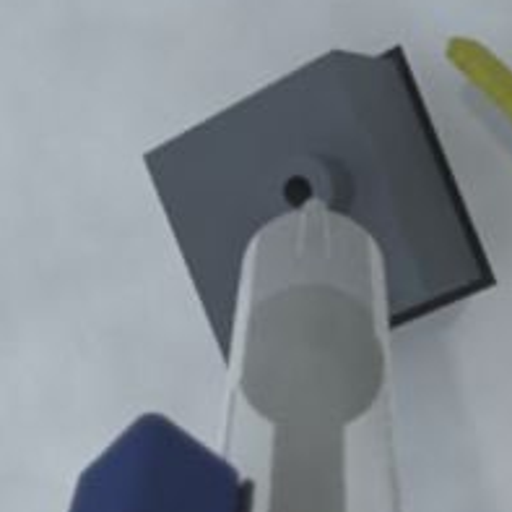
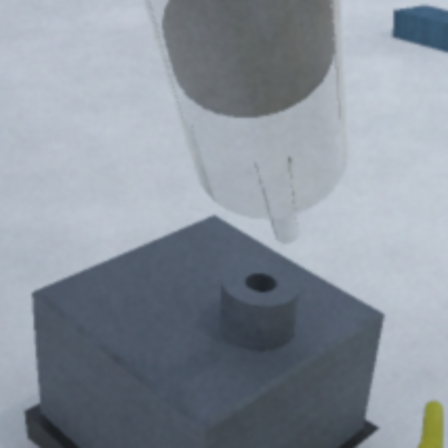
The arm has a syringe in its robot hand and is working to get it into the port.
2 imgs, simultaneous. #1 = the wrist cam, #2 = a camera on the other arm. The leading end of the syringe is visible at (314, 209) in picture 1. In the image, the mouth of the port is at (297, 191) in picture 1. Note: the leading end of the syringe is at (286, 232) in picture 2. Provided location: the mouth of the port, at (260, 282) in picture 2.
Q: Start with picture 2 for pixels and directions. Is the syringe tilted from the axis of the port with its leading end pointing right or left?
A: right
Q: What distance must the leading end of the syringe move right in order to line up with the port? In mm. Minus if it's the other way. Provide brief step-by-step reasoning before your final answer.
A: Leading end at (286, 232), port at (260, 282)
Gap along the axis ≈ 17.4 mm
Pushed straight in, it lands at (276, 325)
Its miss has a component of 19.4 px right
Scale that way ≈ 6.12 px/mm
Offset = 19.4 / 6.12 = 3.2 mm
Answer: -3.2
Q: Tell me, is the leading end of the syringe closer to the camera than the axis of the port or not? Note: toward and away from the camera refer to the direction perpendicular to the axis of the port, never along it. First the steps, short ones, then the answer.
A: Picture 2: leading end at (286, 232), port at (260, 282)
Picture 1: leading end at (314, 209), port at (297, 191)
Let g be the gap along the axis, d the offset away from picture 2's camera, and s the offset to the right in picture 2
s ≈ 3.2 mm
In picture 2 it looks 7.9 mm out along the axis: 0.82 g + 0.57 d - 0.01 s = 7.9
In picture 1 it looks 2.9 mm across the axis (down is positive): -0.5 d - 0.87 s = 2.9
Solving: g = 17.6 mm, d = -11.4 mm
Answer: yes
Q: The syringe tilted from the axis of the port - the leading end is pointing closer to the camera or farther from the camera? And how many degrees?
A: 31 deg farther
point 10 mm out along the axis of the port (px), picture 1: (271, 192)
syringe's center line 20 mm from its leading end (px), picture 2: (272, 160)
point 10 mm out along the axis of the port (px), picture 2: (266, 232)
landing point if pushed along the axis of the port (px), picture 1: (358, 205)
